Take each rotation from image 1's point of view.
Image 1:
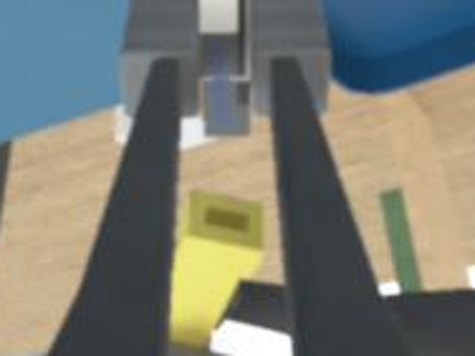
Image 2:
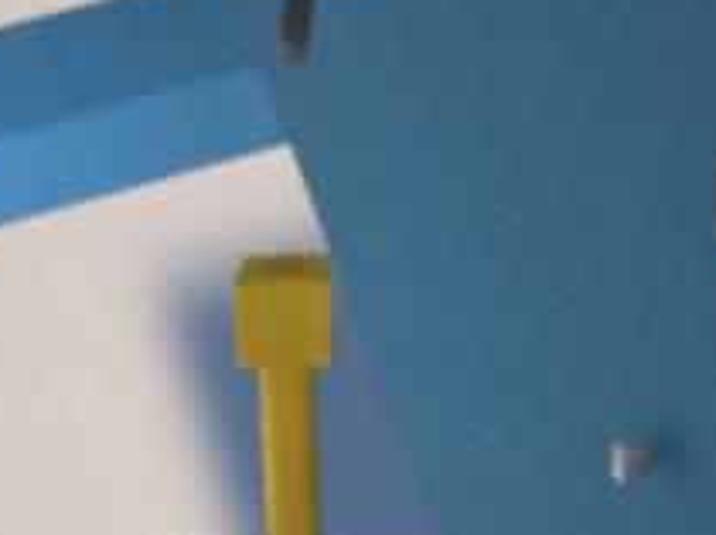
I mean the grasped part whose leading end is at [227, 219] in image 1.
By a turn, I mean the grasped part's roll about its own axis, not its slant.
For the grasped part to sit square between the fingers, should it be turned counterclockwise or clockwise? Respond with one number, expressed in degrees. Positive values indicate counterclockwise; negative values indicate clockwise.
1
